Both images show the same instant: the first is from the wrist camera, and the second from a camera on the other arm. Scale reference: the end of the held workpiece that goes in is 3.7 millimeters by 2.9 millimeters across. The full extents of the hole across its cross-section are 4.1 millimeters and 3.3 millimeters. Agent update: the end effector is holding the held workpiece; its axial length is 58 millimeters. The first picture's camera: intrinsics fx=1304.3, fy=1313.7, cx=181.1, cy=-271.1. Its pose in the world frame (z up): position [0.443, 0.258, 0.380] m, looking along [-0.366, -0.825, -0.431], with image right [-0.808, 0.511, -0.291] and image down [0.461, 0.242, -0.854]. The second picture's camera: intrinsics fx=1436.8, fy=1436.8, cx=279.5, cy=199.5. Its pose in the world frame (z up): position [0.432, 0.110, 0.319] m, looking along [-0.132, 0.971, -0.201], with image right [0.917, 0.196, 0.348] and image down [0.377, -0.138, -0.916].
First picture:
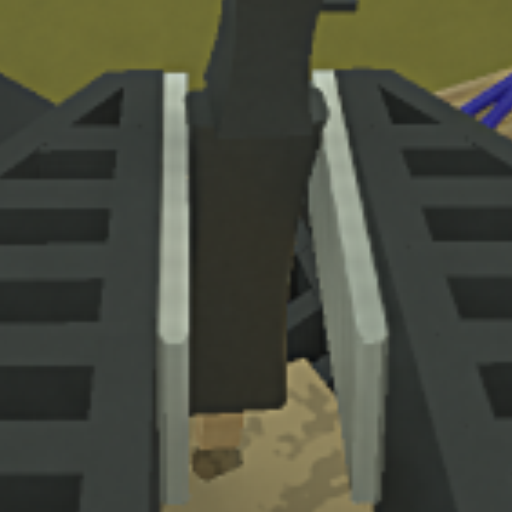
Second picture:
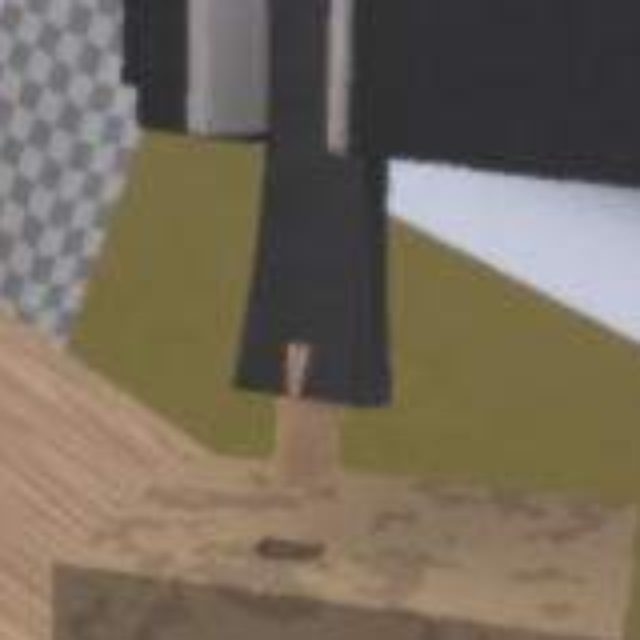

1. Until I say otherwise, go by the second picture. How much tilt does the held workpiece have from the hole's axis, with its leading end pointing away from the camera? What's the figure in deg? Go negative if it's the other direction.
-9
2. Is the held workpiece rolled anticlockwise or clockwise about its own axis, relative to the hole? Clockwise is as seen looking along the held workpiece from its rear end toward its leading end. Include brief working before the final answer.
Across its leading end, its midline runs from (278, 477) to (331, 487)
Matched to the hole, that would run from (274, 479) to (335, 486)
So it's rolled about 18° clockwise
Final answer: clockwise
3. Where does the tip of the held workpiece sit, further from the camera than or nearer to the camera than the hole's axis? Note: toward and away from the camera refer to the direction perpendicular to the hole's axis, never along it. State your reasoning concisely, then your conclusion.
The second picture: leading end at (304, 482), hole at (289, 547)
The first picture: leading end at (217, 436), hole at (216, 460)
Let g be the gap along the axis, d the offset away from the second picture's camera, and s the offset to the right in the second picture
s ≈ 0.8 mm
In the second picture it looks 3.7 mm out along the axis: 0.93 g + 0.37 d = 3.7
In the first picture it looks 1.6 mm out along the axis: 0.7 g - 0.53 d - 0.48 s = 1.6
Solving: g = 3.6 mm, d = 1.0 mm
Final answer: further
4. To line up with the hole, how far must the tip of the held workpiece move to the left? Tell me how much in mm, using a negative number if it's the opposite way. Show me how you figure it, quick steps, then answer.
Leading end at (304, 482), hole at (289, 547)
Gap along the axis ≈ 3.6 mm
Pushed straight in, it lands at (303, 541)
Its miss has a component of 13.3 px to the right
Scale that way ≈ 17.25 px/mm
Offset = 13.3 / 17.25 = 0.8 mm
Final answer: 0.8
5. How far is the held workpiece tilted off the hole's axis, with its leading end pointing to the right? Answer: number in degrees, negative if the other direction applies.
-2
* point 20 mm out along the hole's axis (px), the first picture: (217, 247)
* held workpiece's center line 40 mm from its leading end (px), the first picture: (266, 21)
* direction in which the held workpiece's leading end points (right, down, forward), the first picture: [-0.07, 0.90, 0.42]
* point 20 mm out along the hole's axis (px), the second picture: (298, 204)
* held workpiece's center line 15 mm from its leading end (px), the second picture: (322, 224)
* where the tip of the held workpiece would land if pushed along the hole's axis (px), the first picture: (217, 473)
